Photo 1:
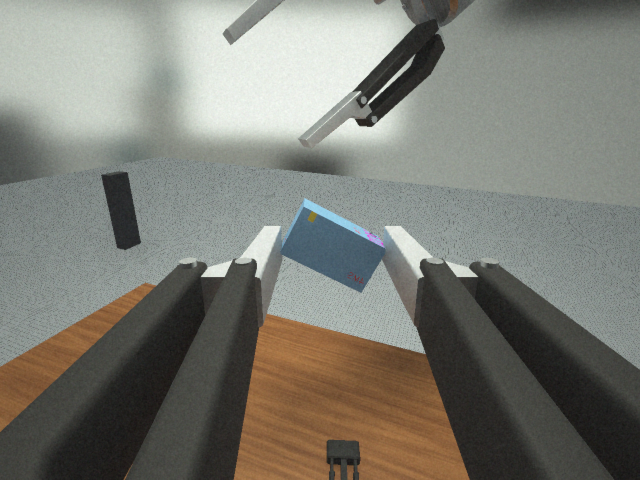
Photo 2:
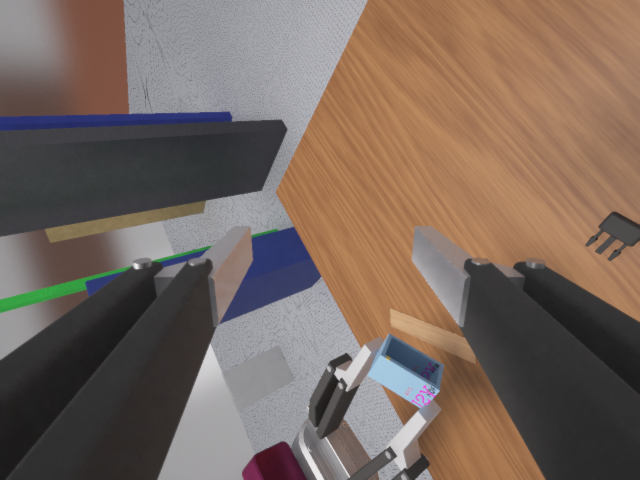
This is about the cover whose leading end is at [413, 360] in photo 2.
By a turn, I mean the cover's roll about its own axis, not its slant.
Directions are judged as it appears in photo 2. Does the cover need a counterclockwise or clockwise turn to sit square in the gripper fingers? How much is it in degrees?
27.8 deg clockwise
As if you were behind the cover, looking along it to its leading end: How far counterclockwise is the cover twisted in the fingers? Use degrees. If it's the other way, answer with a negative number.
-27.8
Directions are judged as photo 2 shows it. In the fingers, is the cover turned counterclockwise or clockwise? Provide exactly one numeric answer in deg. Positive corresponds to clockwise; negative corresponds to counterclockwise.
-27.8
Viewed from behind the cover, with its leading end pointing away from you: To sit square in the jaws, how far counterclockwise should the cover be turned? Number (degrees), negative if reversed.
27.8
